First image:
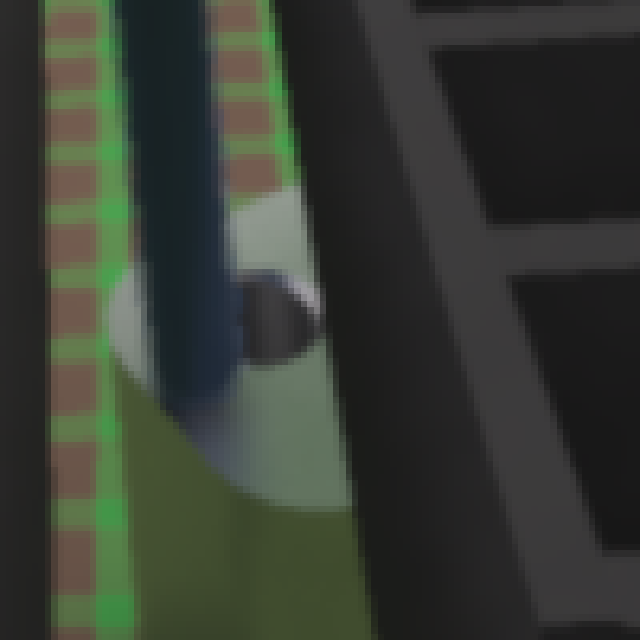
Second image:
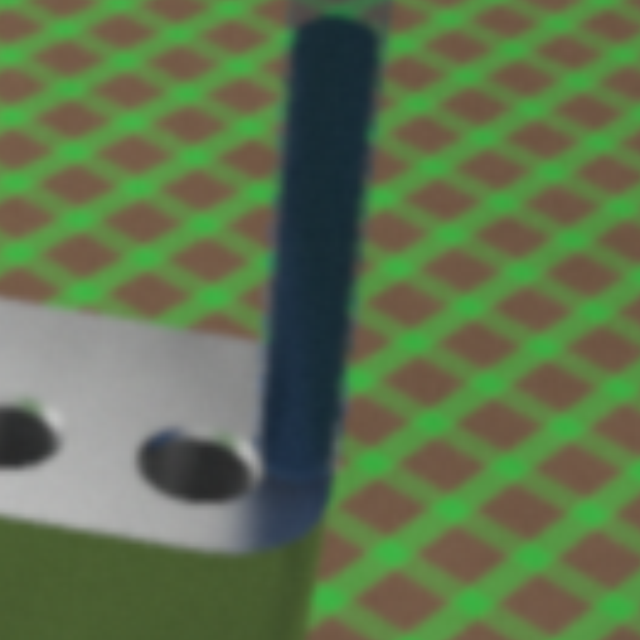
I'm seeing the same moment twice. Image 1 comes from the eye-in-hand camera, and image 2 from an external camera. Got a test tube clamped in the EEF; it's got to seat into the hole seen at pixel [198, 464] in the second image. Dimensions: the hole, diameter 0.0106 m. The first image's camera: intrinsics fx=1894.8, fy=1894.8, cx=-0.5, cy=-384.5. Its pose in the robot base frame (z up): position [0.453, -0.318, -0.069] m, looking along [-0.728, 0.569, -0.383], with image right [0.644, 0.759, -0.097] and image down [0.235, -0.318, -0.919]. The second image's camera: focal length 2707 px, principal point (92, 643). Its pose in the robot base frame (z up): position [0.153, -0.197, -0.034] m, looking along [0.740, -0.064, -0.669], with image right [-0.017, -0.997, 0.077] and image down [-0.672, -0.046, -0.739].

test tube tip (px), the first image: (196, 378)
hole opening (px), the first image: (257, 316)
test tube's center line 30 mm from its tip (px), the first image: (166, 71)
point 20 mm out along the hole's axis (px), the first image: (247, 136)
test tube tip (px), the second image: (296, 454)
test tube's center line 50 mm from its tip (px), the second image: (338, 20)
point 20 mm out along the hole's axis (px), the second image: (221, 293)
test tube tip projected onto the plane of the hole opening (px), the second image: (295, 459)
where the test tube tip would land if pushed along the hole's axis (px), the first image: (196, 383)
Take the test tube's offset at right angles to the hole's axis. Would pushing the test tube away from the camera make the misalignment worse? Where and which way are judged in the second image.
Yes
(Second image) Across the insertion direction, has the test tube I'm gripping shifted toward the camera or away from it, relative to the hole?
It has shifted away from the camera.
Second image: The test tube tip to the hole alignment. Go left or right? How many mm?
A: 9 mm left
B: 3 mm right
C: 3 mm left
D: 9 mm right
A
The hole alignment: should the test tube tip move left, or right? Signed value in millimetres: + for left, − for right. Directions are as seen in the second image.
9
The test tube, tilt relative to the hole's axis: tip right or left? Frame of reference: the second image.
right
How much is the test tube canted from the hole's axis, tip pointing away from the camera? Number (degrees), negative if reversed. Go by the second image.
6
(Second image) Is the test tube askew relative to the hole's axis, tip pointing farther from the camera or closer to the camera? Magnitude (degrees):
farther, 6 degrees
